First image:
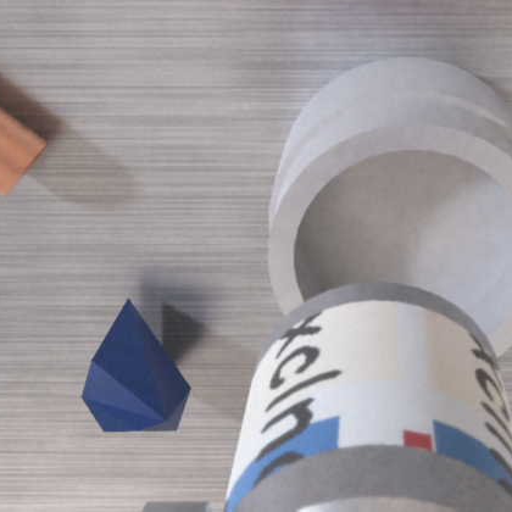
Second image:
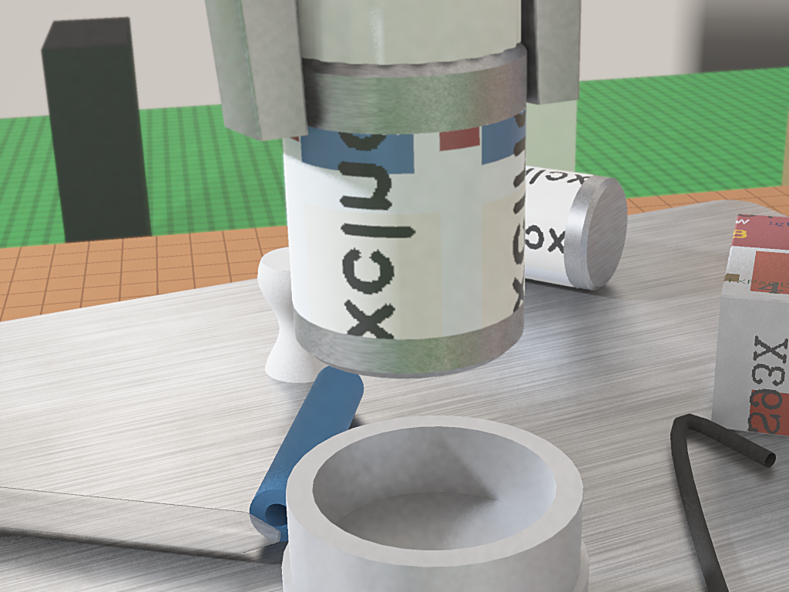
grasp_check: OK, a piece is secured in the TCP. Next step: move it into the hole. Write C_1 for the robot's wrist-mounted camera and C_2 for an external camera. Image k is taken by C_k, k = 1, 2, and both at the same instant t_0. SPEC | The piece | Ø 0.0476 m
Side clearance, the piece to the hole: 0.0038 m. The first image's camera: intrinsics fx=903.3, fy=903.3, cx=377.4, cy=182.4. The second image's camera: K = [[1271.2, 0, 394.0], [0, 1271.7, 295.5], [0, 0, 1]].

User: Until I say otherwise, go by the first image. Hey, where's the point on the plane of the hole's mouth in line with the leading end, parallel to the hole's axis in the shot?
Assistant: (377, 285)

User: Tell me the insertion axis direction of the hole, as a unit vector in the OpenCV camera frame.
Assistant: [0.00, -0.37, 0.93]

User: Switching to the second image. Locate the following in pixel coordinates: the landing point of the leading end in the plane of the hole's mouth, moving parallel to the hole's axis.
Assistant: (413, 504)

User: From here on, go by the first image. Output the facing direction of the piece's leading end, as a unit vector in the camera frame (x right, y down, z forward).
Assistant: [0.00, -0.36, 0.93]

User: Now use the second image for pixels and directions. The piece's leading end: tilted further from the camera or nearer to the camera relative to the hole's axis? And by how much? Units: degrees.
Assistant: nearer, 1°

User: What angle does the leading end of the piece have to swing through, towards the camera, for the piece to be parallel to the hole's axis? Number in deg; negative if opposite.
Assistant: -1

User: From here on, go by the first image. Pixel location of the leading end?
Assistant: (377, 386)

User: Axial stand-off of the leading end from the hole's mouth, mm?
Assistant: 41 mm

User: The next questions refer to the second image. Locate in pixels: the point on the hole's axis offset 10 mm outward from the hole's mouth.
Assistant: (433, 443)

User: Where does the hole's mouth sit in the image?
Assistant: (433, 482)

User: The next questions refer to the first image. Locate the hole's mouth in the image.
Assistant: (412, 261)

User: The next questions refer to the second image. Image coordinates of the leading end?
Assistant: (409, 334)

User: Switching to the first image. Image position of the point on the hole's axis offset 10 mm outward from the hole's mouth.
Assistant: (413, 281)

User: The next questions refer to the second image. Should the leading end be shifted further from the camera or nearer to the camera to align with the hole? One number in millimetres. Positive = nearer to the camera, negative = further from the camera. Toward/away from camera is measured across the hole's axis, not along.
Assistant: -9
